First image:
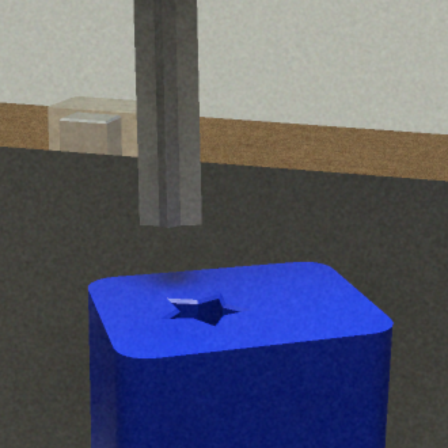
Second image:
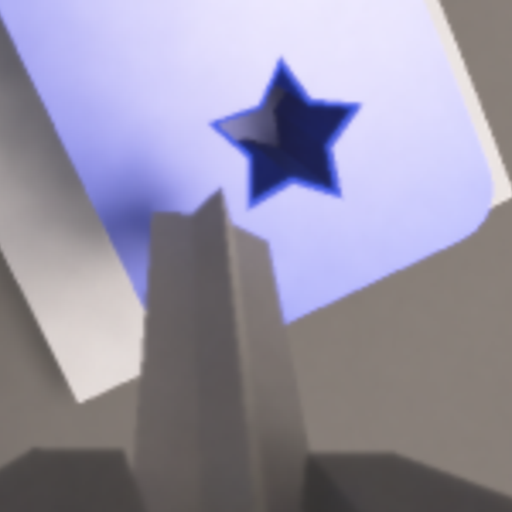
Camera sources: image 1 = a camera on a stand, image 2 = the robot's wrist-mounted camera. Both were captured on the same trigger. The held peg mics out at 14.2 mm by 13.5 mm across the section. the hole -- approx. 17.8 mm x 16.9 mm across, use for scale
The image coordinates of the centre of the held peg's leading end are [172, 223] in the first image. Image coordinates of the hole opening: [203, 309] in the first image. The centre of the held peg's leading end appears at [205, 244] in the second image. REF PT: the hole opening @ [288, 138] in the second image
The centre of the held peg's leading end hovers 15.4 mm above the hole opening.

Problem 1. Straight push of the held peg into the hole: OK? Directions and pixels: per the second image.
No. Tilt the held peg's tail end 8.3° right and 3.5° up in the image, pivoting on its tip. Turn it 20.4° counterclockwise, as seen from its tail end. Shift the held peg 13.1 mm right and 10.1 mm up in the image. Then push it straight in.
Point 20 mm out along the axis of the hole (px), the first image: [204, 222]
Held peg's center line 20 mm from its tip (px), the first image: [170, 137]
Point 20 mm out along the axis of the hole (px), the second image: [326, 166]
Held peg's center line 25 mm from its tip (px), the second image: [209, 314]
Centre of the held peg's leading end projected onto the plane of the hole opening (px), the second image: [185, 216]
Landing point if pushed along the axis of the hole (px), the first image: [172, 286]
